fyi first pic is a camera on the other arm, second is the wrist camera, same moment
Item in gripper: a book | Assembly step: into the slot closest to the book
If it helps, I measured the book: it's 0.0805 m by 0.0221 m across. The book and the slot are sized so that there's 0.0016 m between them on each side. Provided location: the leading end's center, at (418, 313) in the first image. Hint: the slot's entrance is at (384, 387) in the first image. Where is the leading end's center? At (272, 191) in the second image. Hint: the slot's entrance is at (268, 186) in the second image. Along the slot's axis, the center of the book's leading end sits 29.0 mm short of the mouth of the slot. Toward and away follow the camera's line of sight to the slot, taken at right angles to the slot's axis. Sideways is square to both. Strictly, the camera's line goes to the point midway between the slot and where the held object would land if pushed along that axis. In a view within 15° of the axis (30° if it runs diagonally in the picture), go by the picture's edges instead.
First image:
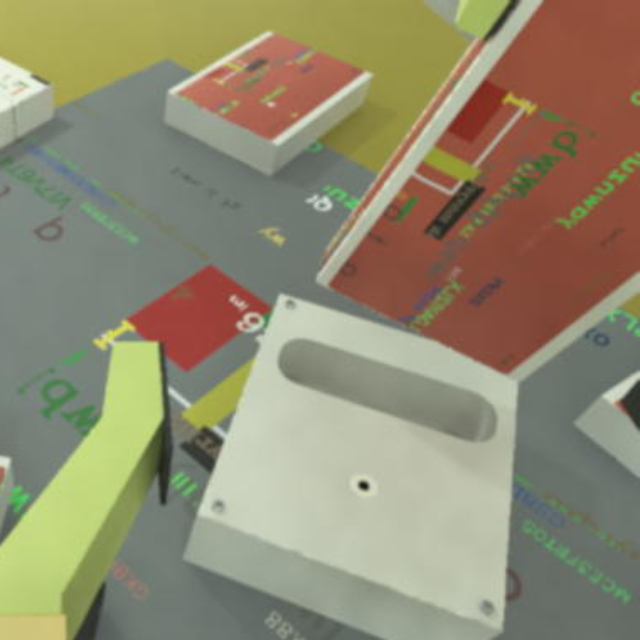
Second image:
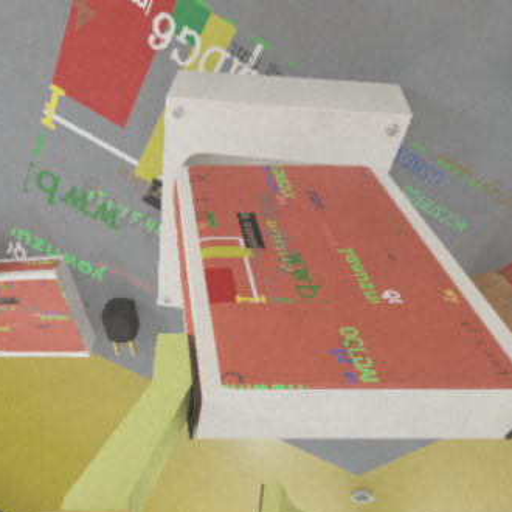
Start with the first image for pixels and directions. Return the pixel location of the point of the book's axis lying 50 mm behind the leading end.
(519, 209)
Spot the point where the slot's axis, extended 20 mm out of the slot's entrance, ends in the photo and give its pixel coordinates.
(405, 353)
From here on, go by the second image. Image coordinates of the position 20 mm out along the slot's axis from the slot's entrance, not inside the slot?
(267, 208)
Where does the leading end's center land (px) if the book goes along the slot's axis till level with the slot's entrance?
(273, 159)
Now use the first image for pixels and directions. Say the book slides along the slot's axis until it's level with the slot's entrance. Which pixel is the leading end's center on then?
(388, 364)
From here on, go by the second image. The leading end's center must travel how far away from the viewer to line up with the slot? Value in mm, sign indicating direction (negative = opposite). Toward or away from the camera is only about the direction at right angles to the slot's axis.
12
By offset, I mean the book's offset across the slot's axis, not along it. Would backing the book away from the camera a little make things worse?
No
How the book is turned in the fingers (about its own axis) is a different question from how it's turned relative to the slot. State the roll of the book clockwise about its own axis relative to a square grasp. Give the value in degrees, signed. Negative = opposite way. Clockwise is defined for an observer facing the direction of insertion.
0
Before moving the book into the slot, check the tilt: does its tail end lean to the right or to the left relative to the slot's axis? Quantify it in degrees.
right, 12 degrees
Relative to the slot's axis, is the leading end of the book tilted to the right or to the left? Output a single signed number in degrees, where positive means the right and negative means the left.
-12
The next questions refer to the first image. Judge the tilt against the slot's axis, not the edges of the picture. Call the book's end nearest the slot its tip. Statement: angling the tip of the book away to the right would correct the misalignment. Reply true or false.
true
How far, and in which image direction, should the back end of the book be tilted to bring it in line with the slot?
12° to the left
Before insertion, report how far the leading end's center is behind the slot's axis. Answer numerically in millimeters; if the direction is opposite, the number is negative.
12
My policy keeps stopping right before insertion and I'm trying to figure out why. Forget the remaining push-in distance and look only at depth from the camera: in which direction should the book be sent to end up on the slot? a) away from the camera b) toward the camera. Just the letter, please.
b
